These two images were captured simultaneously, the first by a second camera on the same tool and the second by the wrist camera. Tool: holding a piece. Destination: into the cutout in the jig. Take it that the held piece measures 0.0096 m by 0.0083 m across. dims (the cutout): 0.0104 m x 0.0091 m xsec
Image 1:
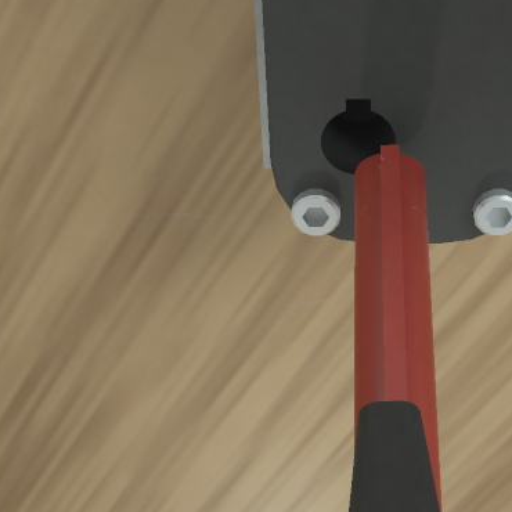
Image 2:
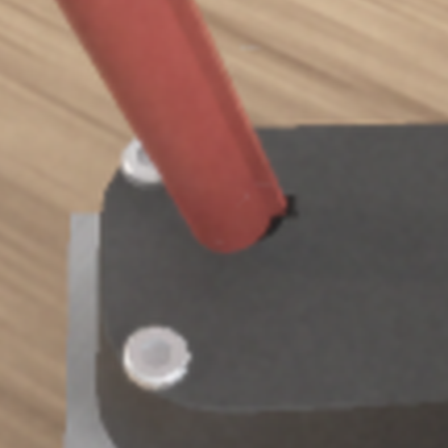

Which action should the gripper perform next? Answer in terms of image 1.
Tilt the piece's rear end 21° to the near side, pivoting on its tip. Shift the piece 4 mm left and 2 mm to the near side. Then push it straight in.
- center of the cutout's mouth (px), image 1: [358, 142]
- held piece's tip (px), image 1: [389, 174]
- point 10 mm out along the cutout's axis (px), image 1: [358, 185]
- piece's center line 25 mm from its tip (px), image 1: [394, 365]
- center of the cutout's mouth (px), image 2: [242, 206]
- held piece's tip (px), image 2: [231, 215]
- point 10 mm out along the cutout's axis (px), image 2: [253, 154]
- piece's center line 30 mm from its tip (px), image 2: [136, 37]
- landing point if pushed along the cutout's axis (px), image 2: [226, 237]
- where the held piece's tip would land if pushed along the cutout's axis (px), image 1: [388, 156]

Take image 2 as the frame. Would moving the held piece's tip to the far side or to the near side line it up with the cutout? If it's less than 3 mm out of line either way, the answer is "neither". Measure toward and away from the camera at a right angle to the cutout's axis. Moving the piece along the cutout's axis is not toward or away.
far side

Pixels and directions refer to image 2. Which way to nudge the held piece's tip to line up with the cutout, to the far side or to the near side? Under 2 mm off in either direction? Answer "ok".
far side
